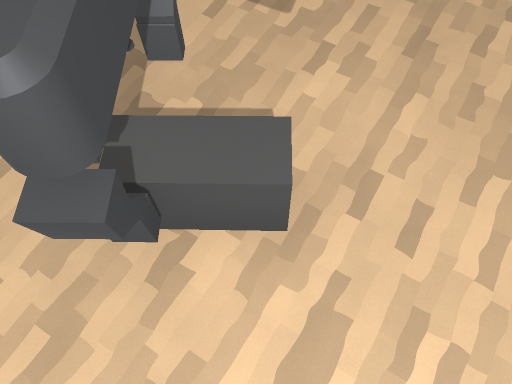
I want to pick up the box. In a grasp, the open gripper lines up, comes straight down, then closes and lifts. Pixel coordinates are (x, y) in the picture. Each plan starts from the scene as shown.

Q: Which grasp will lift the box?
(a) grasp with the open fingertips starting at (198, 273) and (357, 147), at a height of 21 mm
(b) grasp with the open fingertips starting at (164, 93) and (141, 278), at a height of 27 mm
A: (b)

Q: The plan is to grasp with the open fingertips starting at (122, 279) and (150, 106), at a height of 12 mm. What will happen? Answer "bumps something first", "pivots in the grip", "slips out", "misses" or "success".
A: success

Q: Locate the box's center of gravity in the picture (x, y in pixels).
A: (204, 176)

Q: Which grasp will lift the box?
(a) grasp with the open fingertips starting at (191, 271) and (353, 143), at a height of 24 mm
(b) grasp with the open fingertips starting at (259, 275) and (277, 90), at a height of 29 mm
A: (b)

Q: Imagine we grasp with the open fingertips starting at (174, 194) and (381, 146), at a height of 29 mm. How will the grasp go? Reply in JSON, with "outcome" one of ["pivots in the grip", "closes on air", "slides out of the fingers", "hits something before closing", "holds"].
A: {"outcome": "hits something before closing"}

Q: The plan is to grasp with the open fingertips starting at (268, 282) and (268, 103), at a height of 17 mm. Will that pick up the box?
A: Yes
